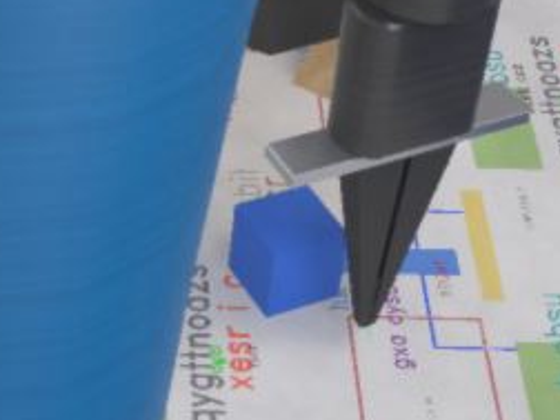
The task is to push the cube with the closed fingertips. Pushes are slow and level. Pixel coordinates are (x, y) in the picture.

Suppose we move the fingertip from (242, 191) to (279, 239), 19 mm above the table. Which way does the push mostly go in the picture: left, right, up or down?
down

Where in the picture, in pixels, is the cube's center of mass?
(286, 250)

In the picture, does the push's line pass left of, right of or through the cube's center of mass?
Through it

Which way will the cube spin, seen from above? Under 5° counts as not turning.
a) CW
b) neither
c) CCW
b
